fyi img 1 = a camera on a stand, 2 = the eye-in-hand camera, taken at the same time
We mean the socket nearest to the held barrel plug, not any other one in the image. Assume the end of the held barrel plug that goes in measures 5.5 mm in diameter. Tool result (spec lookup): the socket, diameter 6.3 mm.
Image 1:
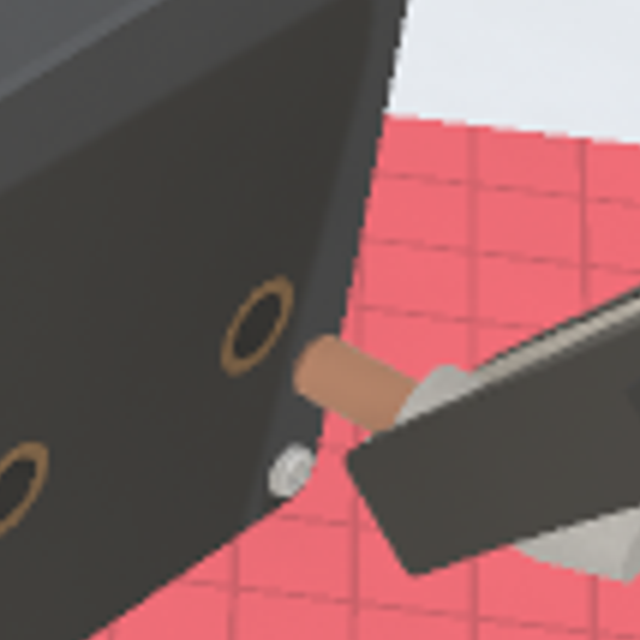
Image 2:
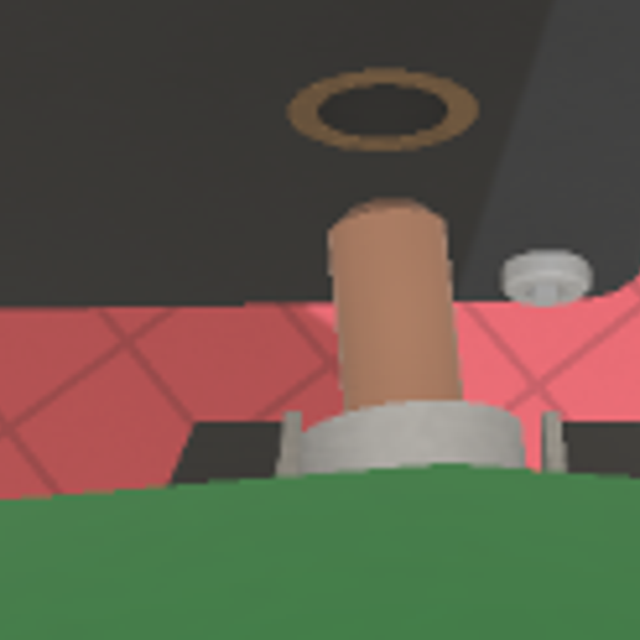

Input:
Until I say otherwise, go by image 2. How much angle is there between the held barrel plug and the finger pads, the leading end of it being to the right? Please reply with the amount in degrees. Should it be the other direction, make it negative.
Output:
-6

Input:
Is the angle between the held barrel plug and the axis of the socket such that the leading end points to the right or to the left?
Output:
Left

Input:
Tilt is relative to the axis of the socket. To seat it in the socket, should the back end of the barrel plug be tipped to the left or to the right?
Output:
left
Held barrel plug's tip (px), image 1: (306, 359)
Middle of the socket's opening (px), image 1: (257, 326)
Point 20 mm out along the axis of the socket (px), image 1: (451, 444)
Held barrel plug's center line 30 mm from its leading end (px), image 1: (620, 530)
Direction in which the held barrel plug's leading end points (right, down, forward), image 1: [-0.74, -0.46, 0.49]
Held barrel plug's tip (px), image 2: (385, 215)
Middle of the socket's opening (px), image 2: (383, 111)
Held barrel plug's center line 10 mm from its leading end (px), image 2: (405, 418)
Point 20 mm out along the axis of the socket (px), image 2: (389, 517)
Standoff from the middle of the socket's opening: 5 mm
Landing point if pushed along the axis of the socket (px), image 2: (383, 113)
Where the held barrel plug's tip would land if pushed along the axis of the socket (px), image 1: (256, 328)
